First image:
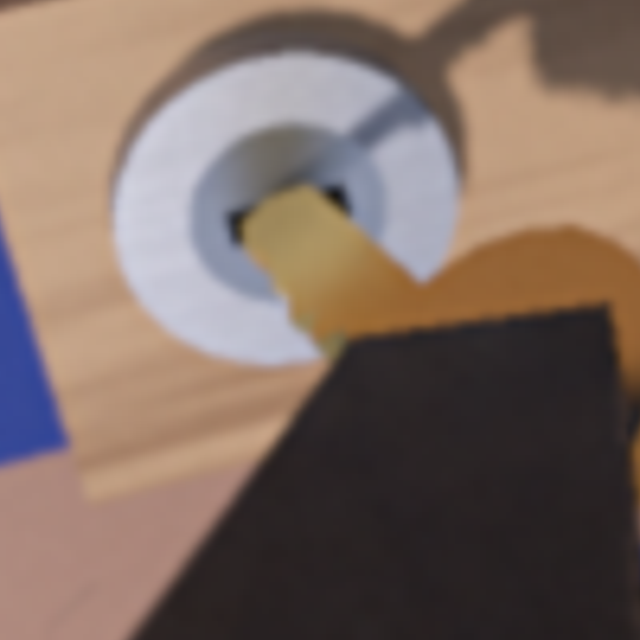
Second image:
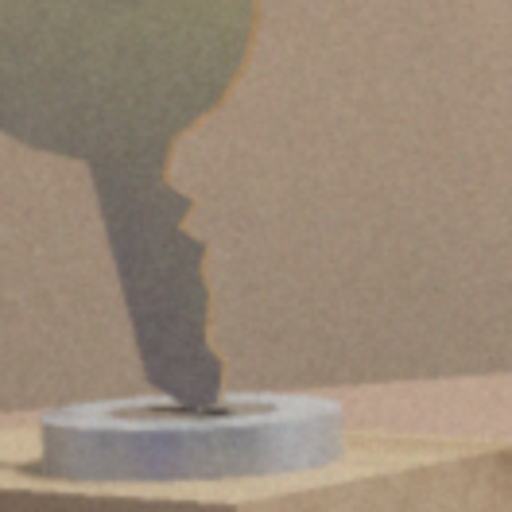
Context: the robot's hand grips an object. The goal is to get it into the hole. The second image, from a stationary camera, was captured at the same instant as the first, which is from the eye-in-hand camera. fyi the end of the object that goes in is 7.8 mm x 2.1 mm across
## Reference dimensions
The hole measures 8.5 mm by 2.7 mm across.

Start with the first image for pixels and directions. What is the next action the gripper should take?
Tilt the object's back end 15° left, pivoting on its tip. Turn it 30° clockwise, as seen from its back end. Shift the object 2 mm right. Then guide it straight in.
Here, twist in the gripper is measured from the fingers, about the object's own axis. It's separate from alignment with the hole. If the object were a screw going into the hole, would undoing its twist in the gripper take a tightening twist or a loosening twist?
It would take a tightening twist of 29 degrees.
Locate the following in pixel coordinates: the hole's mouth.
x=289, y=214
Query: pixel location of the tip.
x=262, y=221
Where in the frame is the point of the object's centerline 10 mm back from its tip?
x=320, y=274
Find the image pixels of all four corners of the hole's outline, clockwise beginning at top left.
x=224, y=213, x=345, y=182, x=352, y=216, x=233, y=246
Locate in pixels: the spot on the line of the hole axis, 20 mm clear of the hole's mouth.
x=337, y=363
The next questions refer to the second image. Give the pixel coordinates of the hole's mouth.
x=191, y=411
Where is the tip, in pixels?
x=207, y=406
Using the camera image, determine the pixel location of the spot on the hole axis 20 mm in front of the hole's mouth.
x=179, y=161
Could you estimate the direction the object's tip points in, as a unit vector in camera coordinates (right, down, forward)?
[0.25, 0.97, 0.05]
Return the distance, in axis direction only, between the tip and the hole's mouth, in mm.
1
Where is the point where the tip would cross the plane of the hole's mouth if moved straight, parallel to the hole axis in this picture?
x=207, y=412
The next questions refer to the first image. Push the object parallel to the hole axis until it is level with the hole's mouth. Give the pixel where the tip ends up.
x=261, y=217
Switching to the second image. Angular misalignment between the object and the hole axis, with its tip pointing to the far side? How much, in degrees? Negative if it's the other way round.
-8
